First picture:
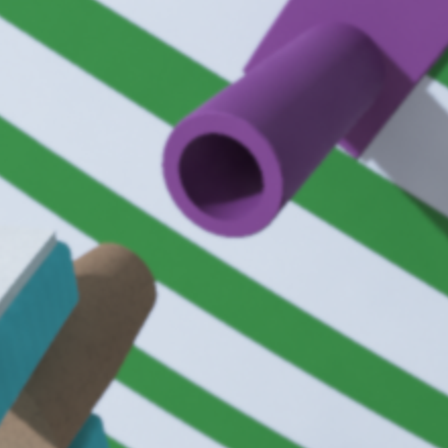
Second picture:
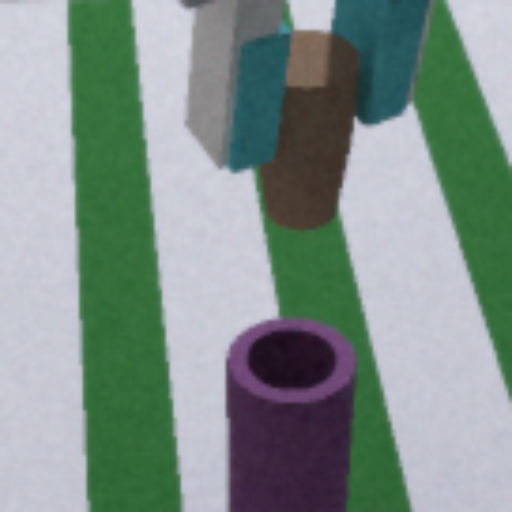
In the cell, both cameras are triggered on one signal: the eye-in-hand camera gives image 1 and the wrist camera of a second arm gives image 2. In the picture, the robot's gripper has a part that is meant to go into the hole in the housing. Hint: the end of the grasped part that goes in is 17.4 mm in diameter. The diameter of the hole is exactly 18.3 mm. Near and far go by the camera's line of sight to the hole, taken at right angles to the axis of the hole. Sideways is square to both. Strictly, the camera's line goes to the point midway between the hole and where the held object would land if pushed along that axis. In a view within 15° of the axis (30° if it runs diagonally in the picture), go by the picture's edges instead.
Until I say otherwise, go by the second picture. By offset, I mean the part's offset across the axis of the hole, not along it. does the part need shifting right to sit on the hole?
no

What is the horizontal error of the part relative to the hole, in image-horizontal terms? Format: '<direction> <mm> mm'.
right 0.9 mm
